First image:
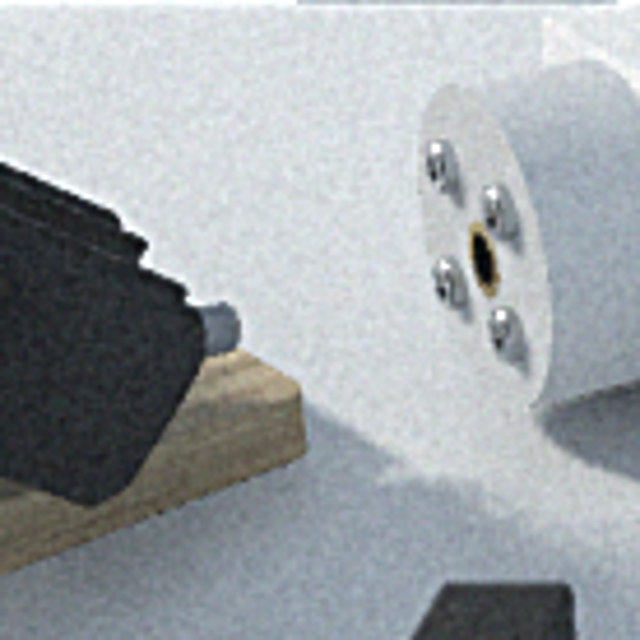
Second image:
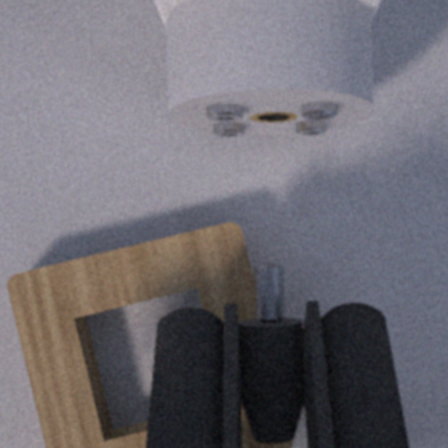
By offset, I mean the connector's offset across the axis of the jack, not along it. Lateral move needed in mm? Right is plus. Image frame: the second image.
2 mm

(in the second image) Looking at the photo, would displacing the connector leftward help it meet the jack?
No

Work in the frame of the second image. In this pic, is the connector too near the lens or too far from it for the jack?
Too far

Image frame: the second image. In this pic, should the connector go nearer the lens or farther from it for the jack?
Nearer
